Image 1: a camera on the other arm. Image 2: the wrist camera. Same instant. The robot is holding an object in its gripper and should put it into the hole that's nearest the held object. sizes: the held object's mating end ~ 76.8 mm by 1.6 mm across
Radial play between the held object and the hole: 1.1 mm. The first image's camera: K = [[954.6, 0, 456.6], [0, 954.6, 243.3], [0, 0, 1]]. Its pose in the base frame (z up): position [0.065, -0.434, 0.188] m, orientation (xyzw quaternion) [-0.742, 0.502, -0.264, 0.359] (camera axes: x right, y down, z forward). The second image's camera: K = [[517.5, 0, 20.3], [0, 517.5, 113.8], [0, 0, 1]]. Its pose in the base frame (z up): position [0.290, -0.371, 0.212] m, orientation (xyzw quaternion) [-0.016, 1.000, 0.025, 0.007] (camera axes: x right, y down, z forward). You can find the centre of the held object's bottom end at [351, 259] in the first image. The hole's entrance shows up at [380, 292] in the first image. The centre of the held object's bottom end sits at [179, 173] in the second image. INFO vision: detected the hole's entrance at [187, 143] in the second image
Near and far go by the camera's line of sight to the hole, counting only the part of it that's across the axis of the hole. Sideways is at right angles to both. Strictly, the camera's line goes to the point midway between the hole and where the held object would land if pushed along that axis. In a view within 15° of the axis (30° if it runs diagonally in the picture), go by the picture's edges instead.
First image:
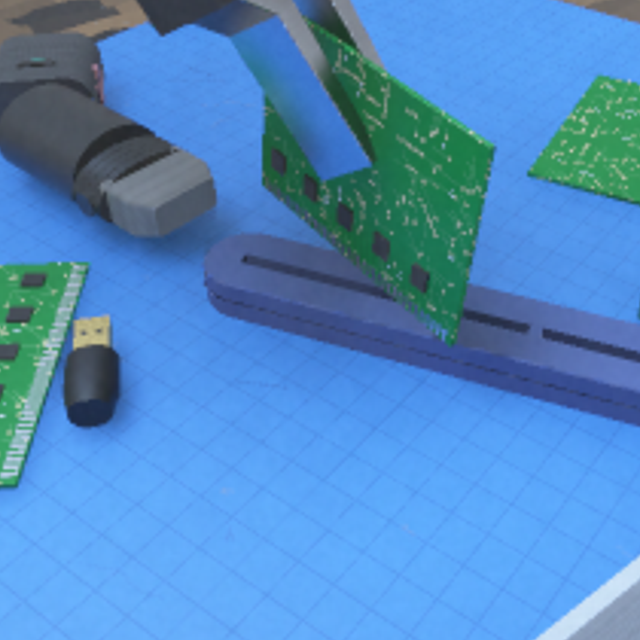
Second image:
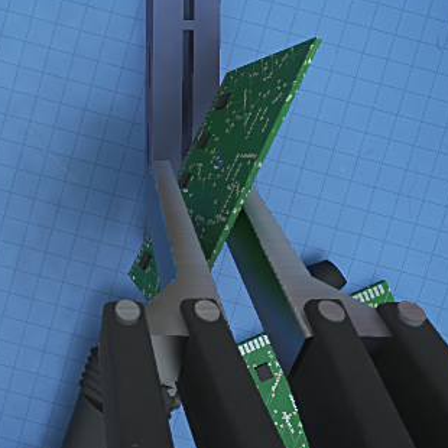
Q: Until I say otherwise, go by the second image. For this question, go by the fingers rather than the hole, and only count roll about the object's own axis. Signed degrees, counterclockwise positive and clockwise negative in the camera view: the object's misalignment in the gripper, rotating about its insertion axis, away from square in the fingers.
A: -27°
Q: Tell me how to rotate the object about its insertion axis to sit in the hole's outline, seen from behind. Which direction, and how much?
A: Counterclockwise, 27 degrees
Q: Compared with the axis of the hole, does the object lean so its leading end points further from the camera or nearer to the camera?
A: Further
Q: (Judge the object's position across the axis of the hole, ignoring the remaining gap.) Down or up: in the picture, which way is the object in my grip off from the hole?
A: down
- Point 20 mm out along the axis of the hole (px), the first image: [379, 229]
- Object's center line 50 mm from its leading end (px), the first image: [368, 90]
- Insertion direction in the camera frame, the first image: [-0.03, 0.80, 0.60]
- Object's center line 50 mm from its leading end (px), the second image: [237, 182]
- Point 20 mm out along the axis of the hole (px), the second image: [206, 150]
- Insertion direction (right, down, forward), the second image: [0.01, -0.05, 1.00]
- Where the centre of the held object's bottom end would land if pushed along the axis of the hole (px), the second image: [175, 171]
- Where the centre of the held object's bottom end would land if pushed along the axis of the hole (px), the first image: [351, 274]
